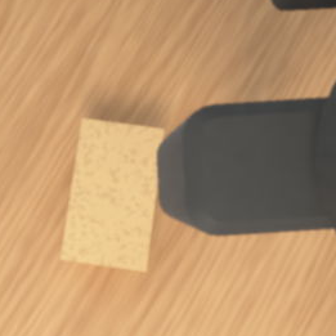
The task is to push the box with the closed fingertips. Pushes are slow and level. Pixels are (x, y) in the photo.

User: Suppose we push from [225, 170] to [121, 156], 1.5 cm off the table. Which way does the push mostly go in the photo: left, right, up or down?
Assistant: left

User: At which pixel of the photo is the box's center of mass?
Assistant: [113, 196]

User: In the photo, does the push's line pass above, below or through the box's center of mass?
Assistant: Above it

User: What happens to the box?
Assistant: It slides, and turns counterclockwise by about 30° (seen from above).
